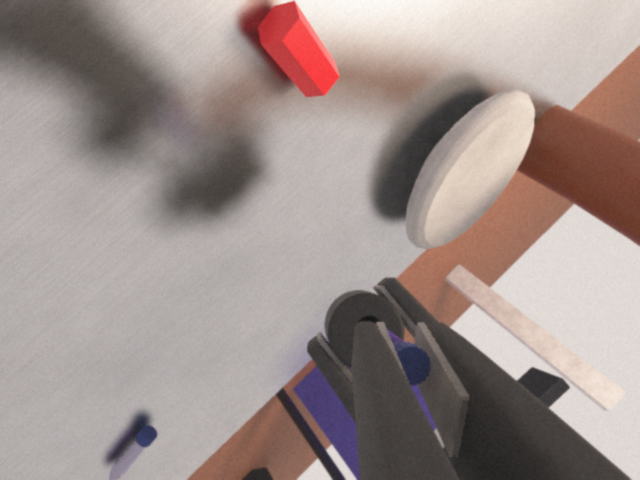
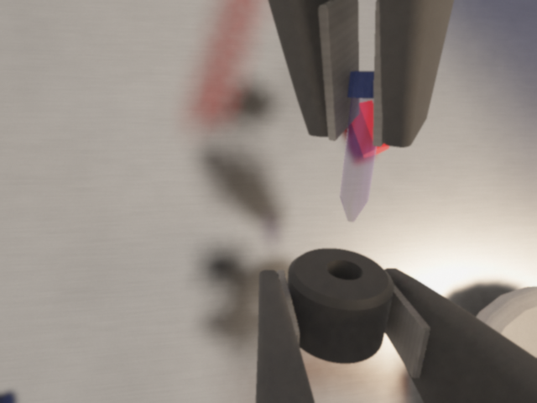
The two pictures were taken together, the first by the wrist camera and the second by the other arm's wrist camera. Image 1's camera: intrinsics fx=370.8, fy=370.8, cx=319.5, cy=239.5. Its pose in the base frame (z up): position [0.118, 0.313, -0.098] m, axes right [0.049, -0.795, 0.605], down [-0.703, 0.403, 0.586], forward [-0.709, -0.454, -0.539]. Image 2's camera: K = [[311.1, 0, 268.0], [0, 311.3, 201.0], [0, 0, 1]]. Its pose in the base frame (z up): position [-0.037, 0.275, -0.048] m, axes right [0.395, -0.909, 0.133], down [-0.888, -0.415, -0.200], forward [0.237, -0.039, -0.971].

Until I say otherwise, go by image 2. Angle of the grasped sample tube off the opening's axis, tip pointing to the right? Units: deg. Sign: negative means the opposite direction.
0
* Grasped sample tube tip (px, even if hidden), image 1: [378, 336]
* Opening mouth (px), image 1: [369, 329]
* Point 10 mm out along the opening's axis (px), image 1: [374, 333]
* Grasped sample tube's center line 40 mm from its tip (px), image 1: [408, 363]
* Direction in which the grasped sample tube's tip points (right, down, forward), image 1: [-0.06, 0.07, 1.00]
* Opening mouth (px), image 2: [344, 269]
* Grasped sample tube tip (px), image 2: [350, 220]
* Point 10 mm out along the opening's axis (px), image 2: [347, 242]
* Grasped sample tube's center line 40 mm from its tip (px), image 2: [369, 84]
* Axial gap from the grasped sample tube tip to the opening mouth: 0.018 m
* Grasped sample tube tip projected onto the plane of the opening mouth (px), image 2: [344, 269]
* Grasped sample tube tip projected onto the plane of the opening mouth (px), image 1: [369, 328]
